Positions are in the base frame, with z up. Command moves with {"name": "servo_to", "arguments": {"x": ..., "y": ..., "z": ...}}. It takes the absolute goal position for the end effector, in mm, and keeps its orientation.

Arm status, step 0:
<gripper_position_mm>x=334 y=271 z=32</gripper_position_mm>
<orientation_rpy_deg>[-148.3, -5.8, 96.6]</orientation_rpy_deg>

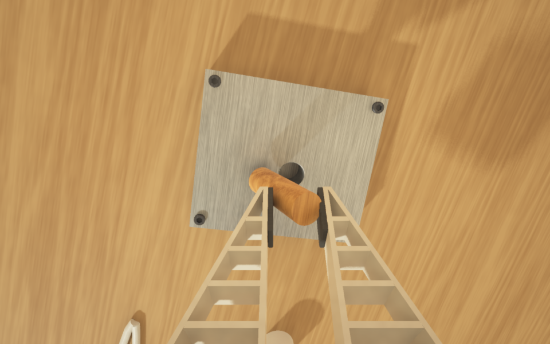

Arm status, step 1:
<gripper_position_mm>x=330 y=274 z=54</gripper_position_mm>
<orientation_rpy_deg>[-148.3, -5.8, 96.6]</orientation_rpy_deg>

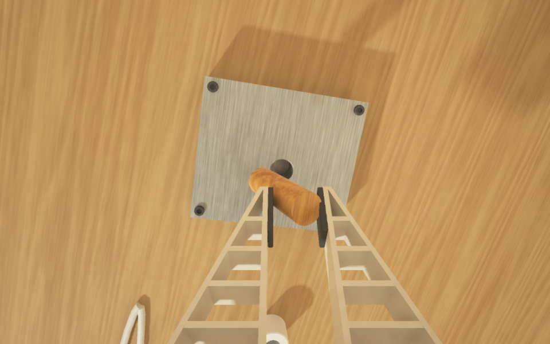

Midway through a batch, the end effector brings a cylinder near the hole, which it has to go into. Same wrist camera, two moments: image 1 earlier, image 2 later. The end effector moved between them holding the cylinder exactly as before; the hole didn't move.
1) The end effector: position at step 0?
x=334 y=271 z=32
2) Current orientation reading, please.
[-148.3, -5.8, 96.6]
